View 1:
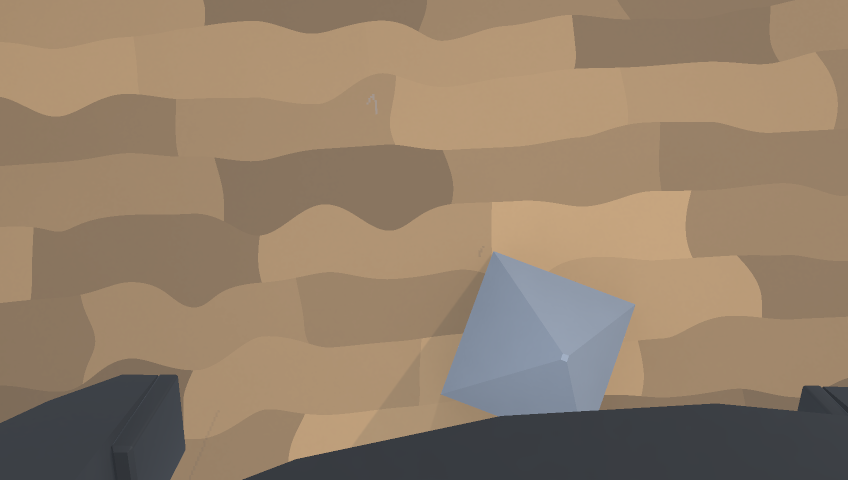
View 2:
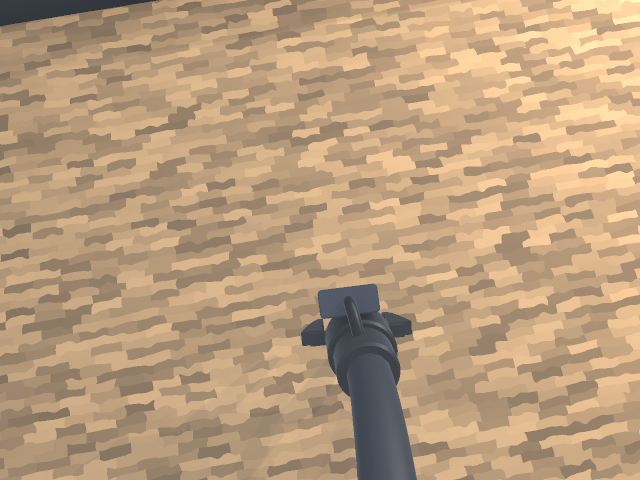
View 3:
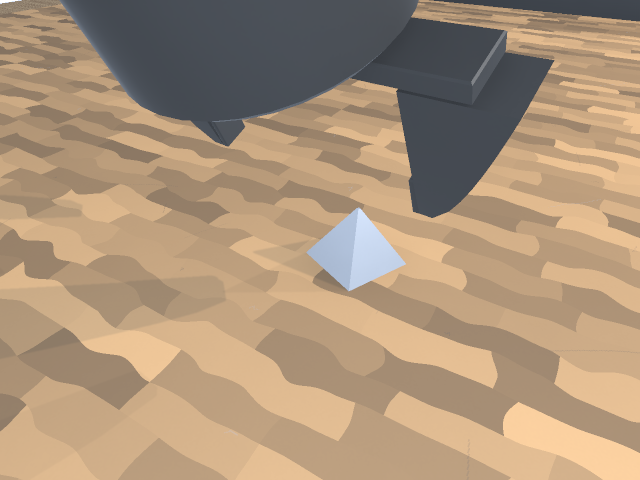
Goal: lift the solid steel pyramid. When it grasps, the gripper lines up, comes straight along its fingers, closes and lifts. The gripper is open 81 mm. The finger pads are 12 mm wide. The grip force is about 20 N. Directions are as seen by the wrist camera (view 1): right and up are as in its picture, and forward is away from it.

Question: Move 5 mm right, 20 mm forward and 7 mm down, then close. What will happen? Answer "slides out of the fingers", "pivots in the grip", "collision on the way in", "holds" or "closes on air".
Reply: closes on air
